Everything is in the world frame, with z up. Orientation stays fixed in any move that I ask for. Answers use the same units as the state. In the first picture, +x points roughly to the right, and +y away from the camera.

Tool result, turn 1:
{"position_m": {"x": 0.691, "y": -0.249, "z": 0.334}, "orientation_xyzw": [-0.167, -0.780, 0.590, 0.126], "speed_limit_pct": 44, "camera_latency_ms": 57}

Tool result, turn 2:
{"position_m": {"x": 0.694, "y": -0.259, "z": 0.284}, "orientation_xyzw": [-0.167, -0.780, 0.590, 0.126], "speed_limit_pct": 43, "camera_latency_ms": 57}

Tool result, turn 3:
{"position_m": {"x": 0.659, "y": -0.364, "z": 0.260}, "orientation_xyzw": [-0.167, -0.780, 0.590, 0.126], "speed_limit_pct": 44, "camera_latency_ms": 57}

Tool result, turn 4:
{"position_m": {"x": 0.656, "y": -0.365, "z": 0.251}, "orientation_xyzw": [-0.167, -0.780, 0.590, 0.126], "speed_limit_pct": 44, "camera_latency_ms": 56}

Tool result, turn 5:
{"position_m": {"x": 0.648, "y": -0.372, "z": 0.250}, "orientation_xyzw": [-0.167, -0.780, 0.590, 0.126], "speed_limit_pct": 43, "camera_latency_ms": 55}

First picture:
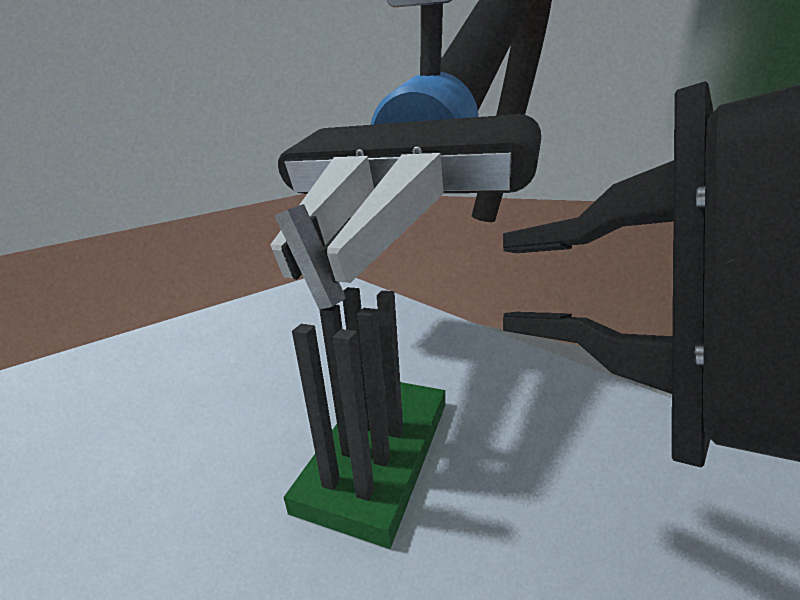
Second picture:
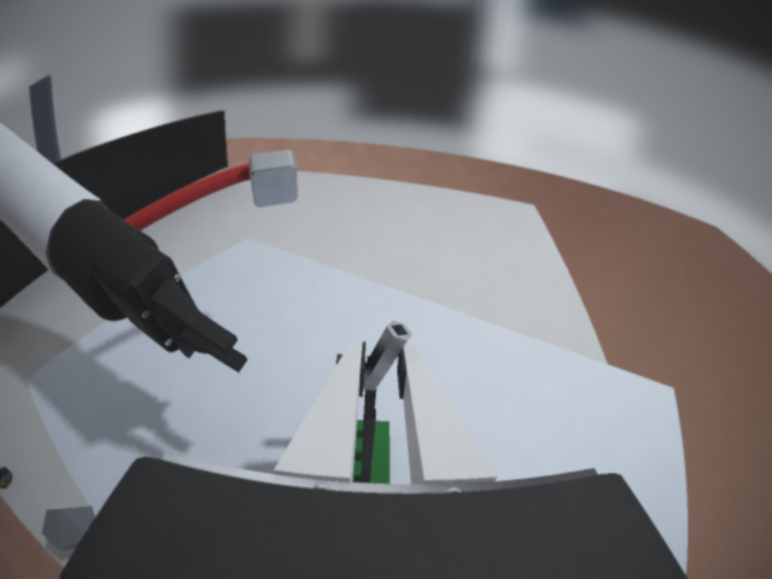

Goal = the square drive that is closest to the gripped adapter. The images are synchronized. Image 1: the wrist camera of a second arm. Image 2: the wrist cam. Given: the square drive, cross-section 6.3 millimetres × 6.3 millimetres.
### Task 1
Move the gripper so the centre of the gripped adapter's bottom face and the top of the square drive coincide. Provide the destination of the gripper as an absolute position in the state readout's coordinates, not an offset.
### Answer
{"x": 0.646, "y": -0.371, "z": 0.248}
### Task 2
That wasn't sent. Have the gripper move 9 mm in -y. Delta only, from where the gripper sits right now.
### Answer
{"x": 0.000, "y": -0.009, "z": 0.000}
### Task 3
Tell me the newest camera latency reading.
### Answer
55 ms
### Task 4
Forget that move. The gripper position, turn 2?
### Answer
{"x": 0.694, "y": -0.259, "z": 0.284}
